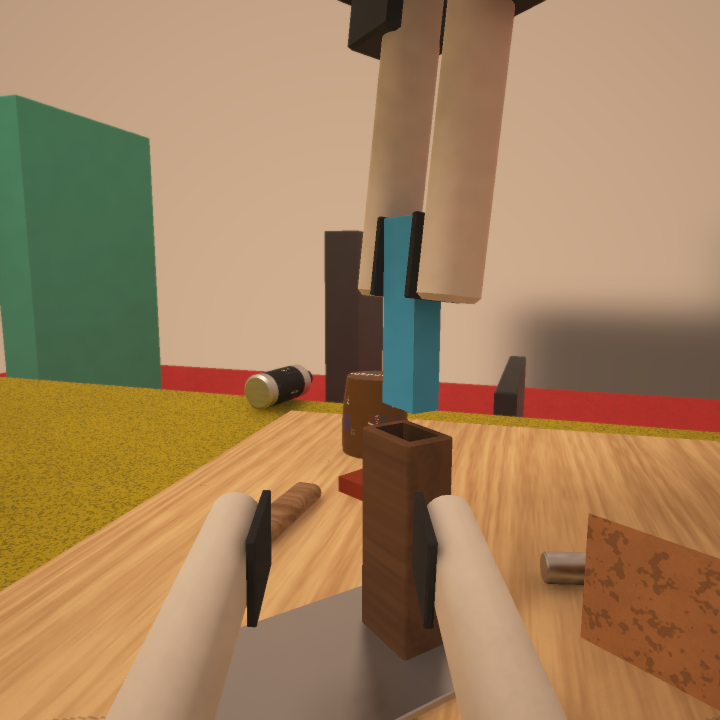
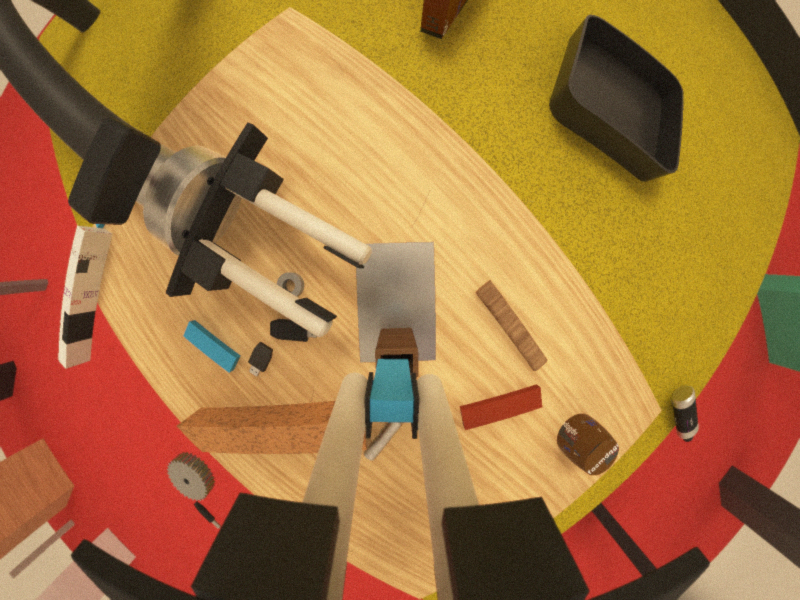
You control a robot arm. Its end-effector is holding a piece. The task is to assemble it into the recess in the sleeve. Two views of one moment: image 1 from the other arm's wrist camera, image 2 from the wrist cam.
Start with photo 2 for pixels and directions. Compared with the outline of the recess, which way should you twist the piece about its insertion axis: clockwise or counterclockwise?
Twist it counterclockwise.
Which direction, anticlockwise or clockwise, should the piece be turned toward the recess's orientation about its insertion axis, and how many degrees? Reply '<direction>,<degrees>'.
anticlockwise,3
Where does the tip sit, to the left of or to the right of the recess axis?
left
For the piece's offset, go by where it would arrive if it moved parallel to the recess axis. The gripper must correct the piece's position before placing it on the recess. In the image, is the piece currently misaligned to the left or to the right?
To the left
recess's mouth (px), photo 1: x=406, y=431
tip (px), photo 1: x=409, y=406
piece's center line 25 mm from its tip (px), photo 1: x=411, y=314
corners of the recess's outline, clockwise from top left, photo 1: x=374, y=427, x=403, y=422, x=439, y=435, x=409, y=441
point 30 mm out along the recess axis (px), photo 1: x=408, y=323
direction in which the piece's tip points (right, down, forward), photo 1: [0.00, 0.99, 0.15]
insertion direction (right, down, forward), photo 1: [0.00, 0.99, 0.15]
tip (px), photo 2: x=392, y=367
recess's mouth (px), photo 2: x=396, y=364
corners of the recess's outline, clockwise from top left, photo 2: x=380, y=354, x=412, y=353, x=413, y=372, x=381, y=373
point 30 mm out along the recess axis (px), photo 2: x=397, y=384
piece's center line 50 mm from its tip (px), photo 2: x=391, y=411
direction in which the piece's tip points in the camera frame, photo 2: [-0.01, -0.09, 1.00]
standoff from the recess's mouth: 7.6 mm
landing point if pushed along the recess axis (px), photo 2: x=393, y=363
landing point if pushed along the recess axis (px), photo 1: x=409, y=433
